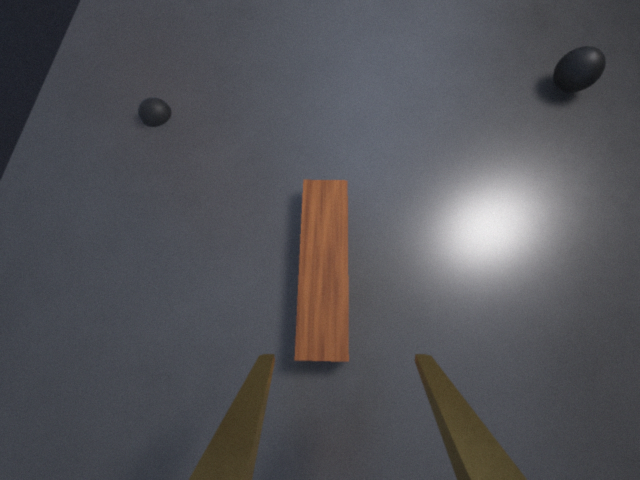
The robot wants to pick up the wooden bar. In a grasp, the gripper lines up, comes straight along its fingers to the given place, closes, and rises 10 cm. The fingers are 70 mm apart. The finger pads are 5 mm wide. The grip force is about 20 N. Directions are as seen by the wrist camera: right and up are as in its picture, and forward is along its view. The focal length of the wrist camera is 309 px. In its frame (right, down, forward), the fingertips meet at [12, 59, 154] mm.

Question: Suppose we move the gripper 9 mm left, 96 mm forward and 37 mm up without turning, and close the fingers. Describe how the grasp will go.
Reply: It's held firmly, and lifts cleanly.

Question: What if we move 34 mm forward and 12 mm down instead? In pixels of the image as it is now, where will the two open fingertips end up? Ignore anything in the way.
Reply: [282, 356] and [397, 356]

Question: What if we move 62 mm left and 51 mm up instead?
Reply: [150, 254] and [290, 254]

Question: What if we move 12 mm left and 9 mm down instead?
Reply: [251, 375] and [391, 376]
